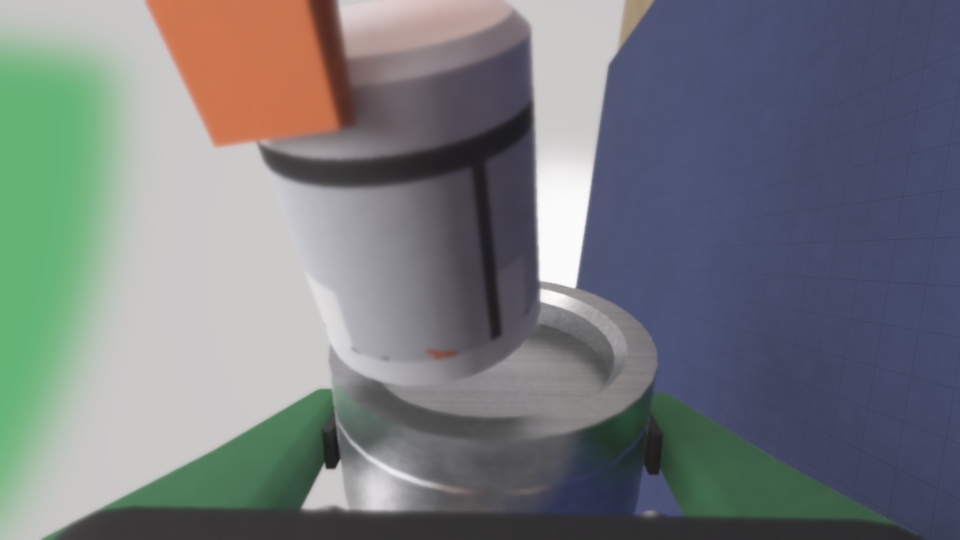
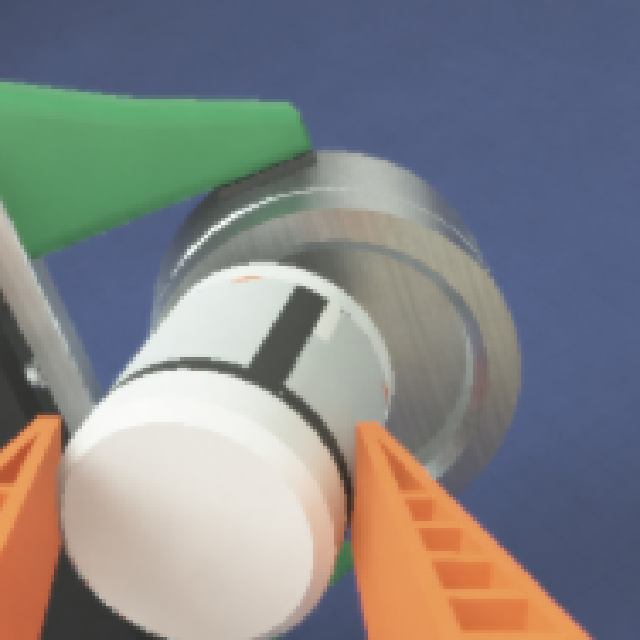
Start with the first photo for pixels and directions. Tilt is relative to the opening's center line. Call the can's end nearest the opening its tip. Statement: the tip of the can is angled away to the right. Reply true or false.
true
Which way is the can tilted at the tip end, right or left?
Right
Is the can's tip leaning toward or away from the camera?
It's leaning away from the camera.
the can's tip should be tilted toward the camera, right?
yes
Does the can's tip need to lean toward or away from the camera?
It needs to lean toward the camera.
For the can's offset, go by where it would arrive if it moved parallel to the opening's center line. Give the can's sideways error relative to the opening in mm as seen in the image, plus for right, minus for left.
-9.5 mm
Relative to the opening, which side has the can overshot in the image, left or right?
Left
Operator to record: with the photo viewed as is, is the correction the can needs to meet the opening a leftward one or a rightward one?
Rightward
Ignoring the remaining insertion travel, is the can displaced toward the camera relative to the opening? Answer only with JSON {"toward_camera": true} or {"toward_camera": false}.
{"toward_camera": true}
